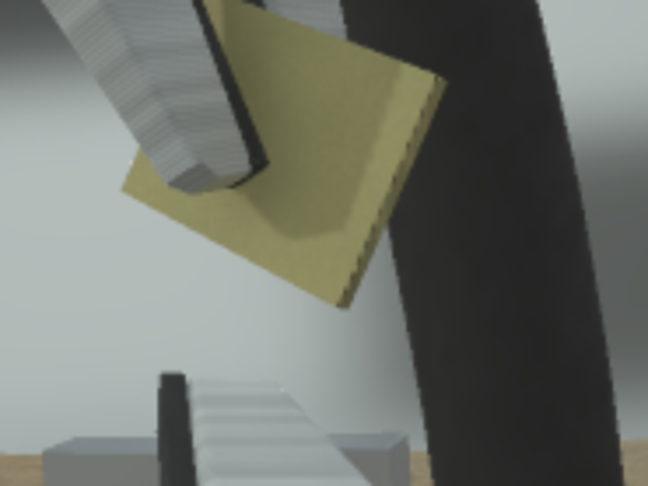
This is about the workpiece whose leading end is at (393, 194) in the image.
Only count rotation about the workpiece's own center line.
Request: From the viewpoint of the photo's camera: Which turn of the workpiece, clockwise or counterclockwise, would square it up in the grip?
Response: Counterclockwise
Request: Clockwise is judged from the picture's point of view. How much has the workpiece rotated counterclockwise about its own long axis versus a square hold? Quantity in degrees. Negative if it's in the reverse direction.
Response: -19.6
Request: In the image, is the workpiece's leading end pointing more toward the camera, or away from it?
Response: Toward
